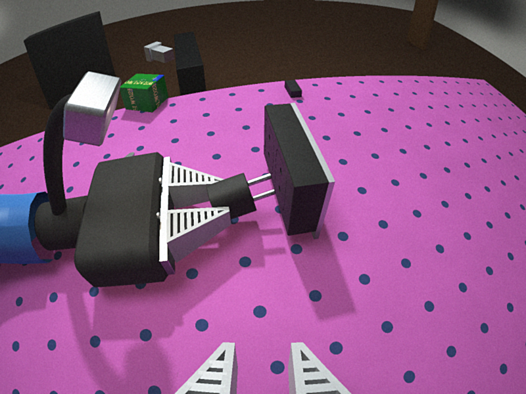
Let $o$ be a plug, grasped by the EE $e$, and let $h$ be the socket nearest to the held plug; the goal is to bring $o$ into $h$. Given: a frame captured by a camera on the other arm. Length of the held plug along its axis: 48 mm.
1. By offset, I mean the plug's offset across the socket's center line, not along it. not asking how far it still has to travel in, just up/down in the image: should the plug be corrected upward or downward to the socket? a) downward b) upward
b

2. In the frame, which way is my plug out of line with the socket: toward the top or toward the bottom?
bottom

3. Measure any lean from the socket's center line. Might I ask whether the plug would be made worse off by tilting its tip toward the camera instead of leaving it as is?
Yes

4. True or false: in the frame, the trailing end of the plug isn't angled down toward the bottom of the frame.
False

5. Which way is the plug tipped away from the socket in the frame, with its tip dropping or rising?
rising
